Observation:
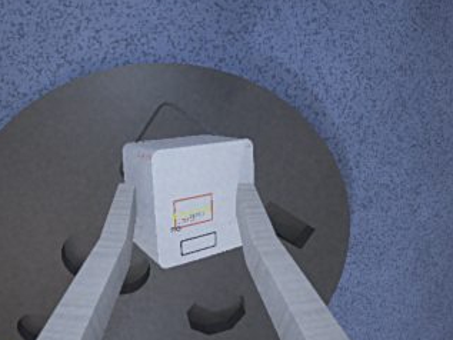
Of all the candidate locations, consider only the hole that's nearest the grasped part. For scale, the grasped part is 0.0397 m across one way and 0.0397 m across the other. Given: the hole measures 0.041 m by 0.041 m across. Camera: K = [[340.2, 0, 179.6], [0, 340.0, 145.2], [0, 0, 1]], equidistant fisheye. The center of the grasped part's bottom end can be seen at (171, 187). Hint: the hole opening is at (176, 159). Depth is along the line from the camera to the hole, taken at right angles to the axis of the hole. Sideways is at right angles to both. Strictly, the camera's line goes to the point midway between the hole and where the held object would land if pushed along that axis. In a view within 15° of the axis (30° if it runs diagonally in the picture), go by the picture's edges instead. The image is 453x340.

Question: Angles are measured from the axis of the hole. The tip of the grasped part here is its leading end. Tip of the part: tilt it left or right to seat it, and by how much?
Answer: Right by 21°
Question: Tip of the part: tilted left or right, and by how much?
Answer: Left by 21°
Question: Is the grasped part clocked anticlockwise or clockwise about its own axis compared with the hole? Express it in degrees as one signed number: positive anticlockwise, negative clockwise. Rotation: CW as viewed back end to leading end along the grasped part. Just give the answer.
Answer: +35
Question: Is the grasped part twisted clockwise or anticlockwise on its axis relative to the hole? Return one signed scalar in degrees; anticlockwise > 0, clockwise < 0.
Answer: +35
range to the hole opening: 17.1 cm
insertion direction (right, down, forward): [-0.15, -0.22, 0.96]
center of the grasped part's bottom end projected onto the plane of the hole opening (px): (162, 164)
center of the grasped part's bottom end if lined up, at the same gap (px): (188, 180)
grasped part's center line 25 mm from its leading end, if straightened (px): (181, 211)
